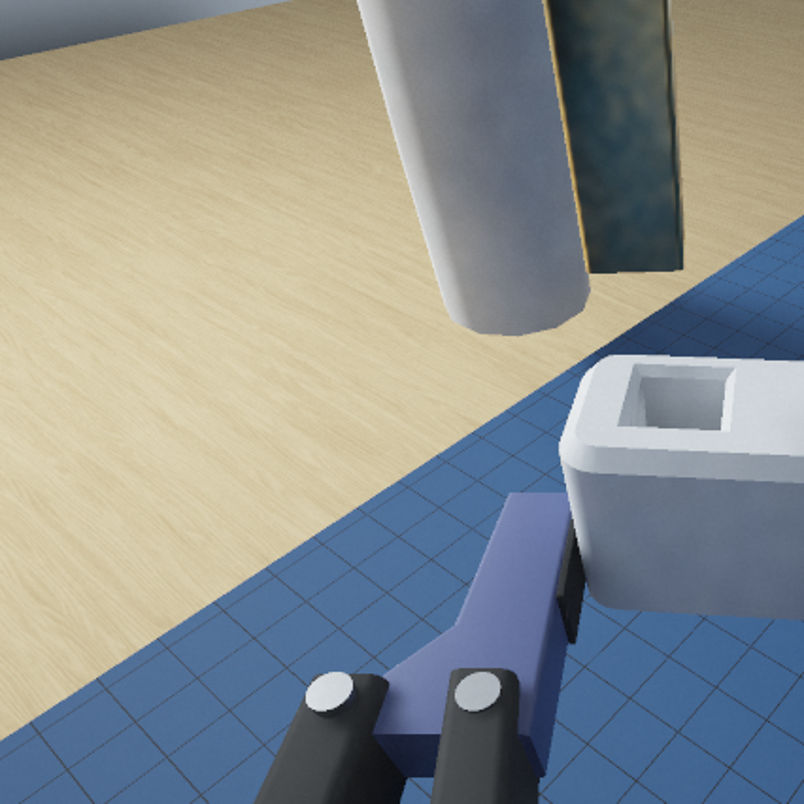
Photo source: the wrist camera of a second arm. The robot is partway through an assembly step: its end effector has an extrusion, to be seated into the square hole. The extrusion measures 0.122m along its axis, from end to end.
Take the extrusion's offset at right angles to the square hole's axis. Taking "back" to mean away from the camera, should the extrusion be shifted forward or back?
forward

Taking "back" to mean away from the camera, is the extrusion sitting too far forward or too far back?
too far back

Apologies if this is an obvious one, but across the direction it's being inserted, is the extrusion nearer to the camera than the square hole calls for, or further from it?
further

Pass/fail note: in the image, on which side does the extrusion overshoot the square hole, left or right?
Left

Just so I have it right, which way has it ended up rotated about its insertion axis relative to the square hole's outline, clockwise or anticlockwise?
Anticlockwise

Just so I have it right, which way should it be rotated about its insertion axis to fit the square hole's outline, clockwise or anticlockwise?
Clockwise
